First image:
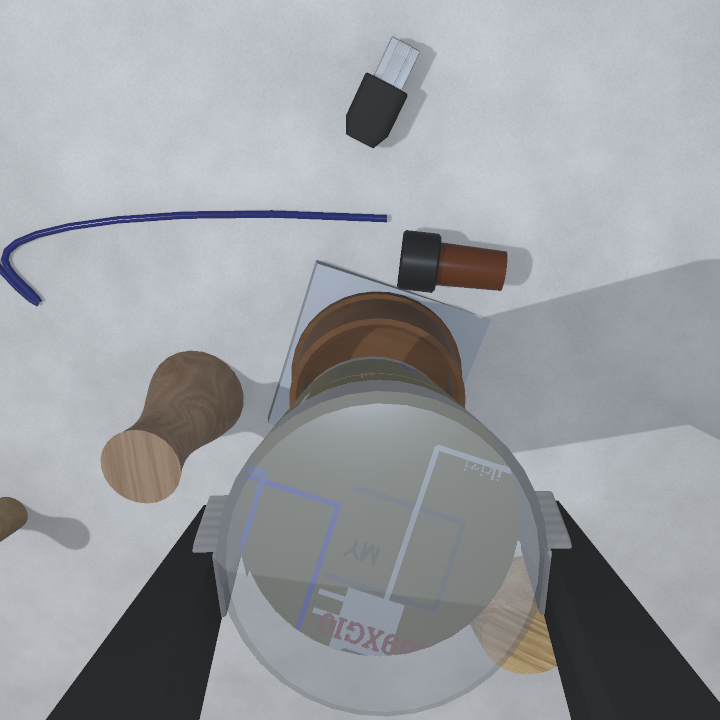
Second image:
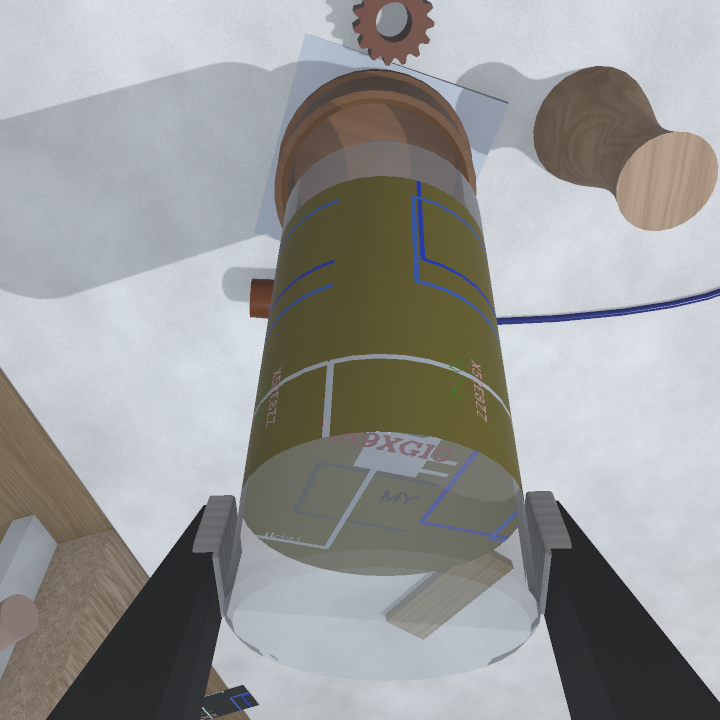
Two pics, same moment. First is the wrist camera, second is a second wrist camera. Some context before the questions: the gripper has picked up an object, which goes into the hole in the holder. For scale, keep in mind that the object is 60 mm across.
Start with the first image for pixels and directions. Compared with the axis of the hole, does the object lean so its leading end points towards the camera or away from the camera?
Away

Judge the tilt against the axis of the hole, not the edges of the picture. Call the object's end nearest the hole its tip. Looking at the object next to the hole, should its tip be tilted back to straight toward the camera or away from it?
Its tip should be tilted back toward the camera.
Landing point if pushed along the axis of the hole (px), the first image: (372, 404)

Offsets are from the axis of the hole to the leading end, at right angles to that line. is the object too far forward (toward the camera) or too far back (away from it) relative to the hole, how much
too far back, 1 mm
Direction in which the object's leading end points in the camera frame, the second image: [0.03, -0.74, 0.67]
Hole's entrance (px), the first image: (377, 402)

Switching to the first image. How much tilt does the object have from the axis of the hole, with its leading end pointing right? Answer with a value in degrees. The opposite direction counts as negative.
-1
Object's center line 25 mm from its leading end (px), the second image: (381, 279)

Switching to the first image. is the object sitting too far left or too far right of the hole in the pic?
too far left

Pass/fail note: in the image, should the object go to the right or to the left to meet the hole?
To the right
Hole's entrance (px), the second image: (375, 196)
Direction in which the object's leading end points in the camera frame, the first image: [0.01, -0.05, 1.00]
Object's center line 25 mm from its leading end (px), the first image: (373, 453)
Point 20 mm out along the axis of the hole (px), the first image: (377, 424)
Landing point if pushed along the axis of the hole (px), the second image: (380, 194)
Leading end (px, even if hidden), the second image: (381, 225)
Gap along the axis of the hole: 31 mm
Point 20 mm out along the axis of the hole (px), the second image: (375, 215)
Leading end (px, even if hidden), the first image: (372, 439)

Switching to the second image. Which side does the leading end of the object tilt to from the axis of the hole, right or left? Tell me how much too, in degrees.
Right, 1 degree
